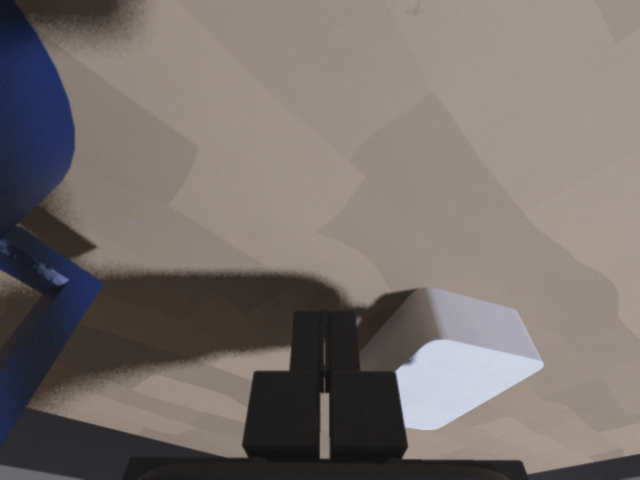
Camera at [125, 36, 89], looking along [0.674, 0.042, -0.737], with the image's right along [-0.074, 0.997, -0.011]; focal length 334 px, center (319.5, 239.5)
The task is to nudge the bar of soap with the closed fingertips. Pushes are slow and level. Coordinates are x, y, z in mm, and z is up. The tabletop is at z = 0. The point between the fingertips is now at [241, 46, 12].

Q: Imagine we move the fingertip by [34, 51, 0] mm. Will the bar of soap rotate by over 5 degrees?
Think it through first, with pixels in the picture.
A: The push goes from [324, 321] to [424, 367].
In the picture, it goes mostly right.
The center of mass is at [427, 368].
The push's line passes through the center of mass.
Pushing right, through the center of mass, slides it with almost no turn.
Answer: No

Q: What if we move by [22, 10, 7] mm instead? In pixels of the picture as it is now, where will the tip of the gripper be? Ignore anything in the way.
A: [342, 365]

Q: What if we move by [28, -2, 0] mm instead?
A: [314, 356]
